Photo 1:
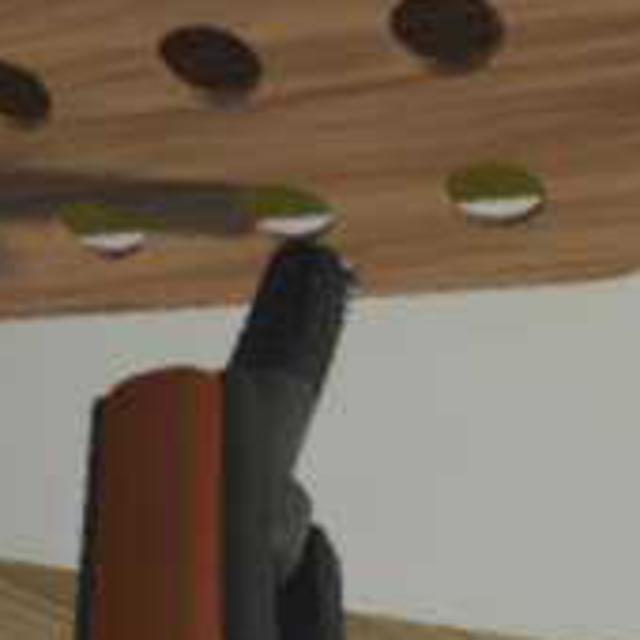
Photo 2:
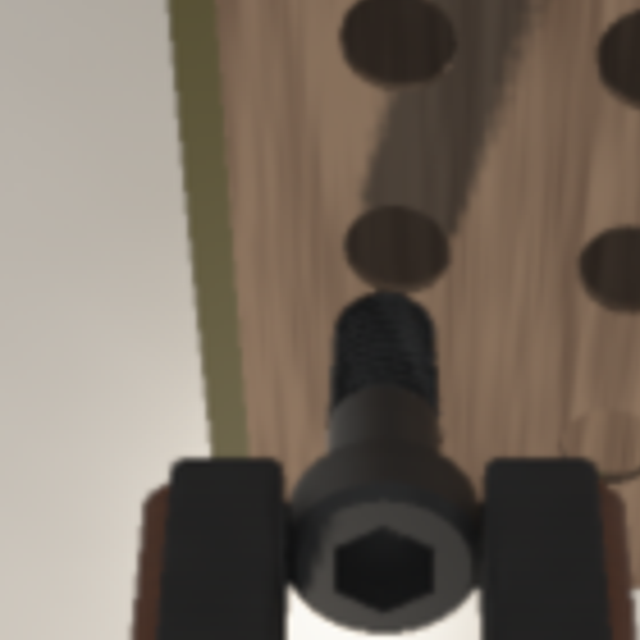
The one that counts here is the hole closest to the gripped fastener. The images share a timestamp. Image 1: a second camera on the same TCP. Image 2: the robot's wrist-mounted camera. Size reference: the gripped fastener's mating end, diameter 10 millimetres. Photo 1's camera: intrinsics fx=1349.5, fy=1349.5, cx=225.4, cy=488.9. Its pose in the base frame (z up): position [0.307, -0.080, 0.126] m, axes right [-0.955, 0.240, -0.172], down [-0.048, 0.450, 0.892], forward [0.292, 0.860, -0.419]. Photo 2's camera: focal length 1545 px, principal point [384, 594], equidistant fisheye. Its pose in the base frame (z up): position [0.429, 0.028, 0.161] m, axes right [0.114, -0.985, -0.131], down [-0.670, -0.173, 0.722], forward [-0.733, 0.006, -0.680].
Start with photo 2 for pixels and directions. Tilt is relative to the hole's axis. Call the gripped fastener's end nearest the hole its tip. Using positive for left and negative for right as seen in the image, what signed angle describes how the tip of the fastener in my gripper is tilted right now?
6°
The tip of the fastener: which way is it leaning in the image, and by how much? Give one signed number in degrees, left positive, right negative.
6°
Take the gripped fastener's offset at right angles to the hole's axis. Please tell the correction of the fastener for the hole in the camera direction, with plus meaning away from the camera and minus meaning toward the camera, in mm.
-4.4 mm
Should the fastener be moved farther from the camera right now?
No
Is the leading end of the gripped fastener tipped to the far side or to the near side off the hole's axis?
Far side
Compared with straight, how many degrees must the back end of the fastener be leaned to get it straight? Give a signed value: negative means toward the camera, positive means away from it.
+7°
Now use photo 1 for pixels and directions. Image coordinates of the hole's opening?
[283, 215]
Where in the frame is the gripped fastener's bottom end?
[313, 270]
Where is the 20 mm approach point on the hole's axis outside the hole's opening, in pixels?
[253, 374]
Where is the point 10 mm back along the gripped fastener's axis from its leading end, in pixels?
[287, 344]
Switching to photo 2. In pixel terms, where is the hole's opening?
[396, 251]
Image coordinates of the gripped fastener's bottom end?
[384, 333]
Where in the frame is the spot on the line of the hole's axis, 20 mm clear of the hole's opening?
[368, 379]
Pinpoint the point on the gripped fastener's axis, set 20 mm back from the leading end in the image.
[384, 458]
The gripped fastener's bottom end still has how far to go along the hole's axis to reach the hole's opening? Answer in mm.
7.4 mm
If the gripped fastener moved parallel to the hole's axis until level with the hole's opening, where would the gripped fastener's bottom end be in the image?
[393, 288]
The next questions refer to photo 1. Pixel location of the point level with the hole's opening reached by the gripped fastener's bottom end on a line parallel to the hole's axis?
[324, 213]
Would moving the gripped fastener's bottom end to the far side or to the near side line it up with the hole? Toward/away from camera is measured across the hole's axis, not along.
Far side
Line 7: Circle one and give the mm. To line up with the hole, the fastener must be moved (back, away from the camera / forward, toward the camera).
Back, away from the camera, 1.6 mm
